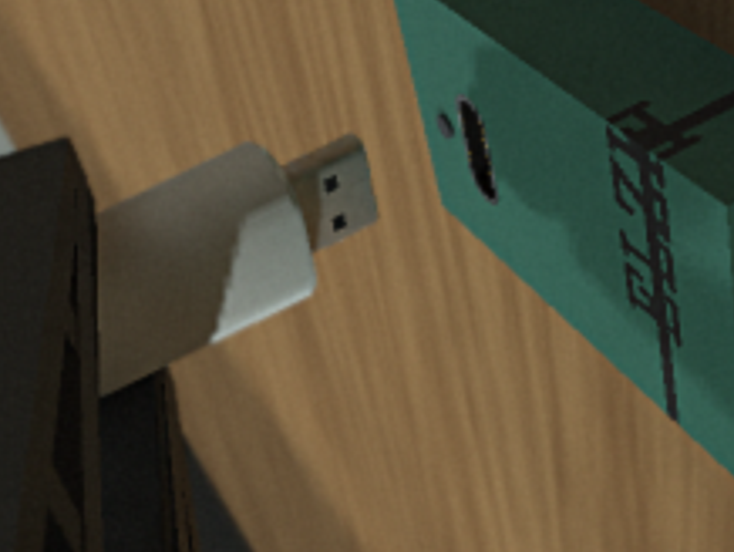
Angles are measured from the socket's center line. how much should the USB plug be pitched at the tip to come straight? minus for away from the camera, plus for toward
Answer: +4°
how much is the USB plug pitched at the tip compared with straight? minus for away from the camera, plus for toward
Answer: -4°
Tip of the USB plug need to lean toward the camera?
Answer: Yes
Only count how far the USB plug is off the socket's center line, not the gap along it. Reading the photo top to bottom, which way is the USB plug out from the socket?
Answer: Toward the top
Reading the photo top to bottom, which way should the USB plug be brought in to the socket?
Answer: Toward the bottom
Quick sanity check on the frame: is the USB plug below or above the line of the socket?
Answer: Above
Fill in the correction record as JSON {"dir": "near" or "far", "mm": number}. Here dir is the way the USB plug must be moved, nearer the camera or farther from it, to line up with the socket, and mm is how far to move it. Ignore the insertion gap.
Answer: {"dir": "near", "mm": 2.6}
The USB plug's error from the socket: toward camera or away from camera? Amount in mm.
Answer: Away from camera, 2.6 mm.
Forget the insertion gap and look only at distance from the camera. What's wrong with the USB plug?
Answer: Too far from the camera.
